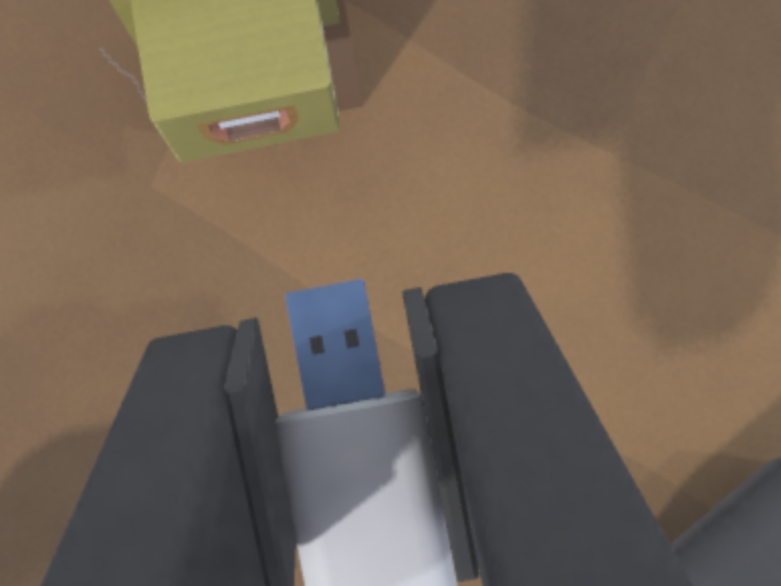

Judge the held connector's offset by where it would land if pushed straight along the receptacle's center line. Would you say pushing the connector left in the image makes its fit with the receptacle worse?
No

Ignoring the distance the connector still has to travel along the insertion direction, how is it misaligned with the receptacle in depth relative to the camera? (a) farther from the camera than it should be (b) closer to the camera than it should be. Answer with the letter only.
b

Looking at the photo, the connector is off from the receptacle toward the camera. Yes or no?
Yes

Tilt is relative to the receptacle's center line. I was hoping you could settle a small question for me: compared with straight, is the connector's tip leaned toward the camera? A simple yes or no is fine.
Yes

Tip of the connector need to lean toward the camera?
No

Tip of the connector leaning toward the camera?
Yes
